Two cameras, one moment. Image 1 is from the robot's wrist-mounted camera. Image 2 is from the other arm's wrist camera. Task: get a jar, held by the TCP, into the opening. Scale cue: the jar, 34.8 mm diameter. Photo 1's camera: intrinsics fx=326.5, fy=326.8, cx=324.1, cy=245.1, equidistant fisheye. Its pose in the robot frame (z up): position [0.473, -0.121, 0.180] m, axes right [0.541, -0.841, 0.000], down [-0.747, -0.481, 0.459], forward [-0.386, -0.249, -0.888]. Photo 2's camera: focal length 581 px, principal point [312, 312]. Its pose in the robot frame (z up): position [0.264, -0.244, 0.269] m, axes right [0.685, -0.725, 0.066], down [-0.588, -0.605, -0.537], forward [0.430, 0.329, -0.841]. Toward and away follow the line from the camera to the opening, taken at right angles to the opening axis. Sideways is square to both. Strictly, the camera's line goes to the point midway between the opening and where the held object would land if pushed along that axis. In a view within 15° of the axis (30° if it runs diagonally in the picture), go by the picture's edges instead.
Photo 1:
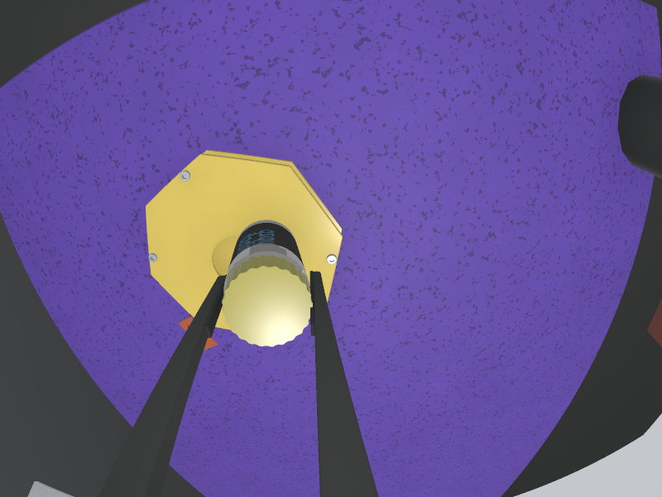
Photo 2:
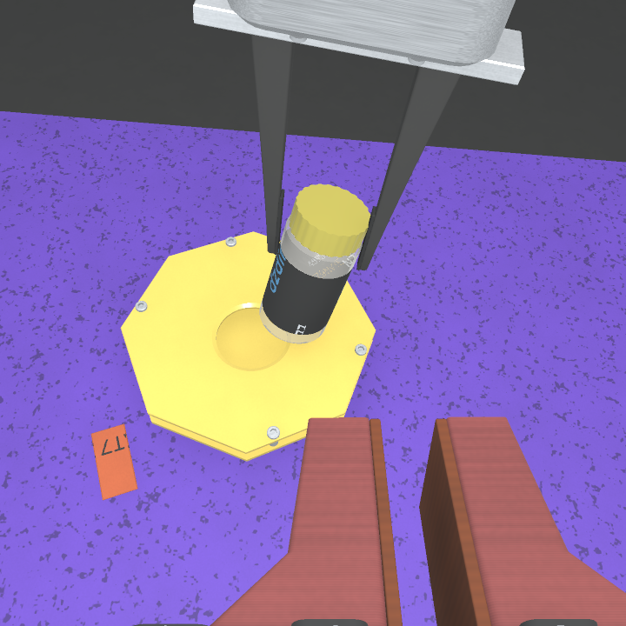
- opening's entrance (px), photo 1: [239, 263]
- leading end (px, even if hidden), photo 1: [266, 249]
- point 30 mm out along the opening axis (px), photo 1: [227, 292]
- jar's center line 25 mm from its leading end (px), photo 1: [266, 263]
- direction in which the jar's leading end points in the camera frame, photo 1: [-0.17, -0.28, 0.94]
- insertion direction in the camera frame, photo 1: [0.00, -0.46, 0.89]
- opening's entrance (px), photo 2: [251, 335]
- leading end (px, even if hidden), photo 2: [292, 318]
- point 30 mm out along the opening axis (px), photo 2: [250, 303]
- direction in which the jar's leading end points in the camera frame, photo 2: [-0.27, 0.64, 0.72]
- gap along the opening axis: 4 mm
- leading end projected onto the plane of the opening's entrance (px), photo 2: [291, 322]
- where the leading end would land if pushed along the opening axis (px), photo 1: [267, 245]
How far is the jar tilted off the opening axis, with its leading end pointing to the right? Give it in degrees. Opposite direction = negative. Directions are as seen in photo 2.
-11.9
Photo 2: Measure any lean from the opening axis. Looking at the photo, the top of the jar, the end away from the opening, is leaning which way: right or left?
right
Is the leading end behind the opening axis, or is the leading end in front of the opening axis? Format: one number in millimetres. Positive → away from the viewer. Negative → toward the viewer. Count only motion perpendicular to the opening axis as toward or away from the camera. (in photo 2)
8
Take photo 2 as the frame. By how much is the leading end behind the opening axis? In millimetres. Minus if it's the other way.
8
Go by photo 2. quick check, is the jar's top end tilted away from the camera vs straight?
yes
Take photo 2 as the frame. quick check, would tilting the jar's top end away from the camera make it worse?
yes
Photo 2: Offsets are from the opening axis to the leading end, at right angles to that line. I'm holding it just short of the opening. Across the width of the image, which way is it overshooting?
To the right.
